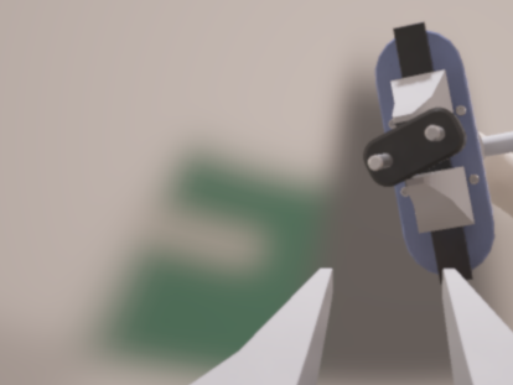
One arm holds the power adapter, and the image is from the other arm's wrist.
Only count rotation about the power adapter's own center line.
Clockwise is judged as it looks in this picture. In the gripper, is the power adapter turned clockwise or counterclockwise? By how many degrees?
17° counterclockwise
